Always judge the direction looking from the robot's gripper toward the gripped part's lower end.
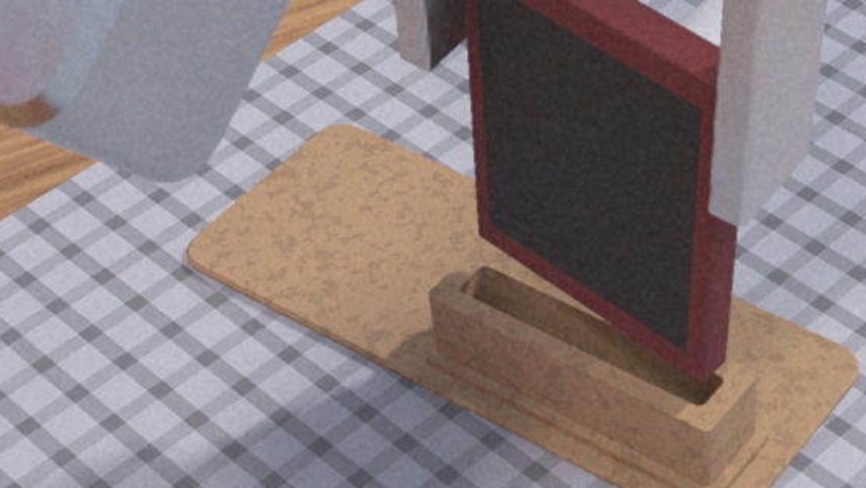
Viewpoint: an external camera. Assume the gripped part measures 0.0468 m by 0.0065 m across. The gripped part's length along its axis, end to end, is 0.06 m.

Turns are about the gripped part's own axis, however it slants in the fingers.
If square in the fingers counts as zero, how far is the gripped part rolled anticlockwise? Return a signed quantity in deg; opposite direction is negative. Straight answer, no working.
-6
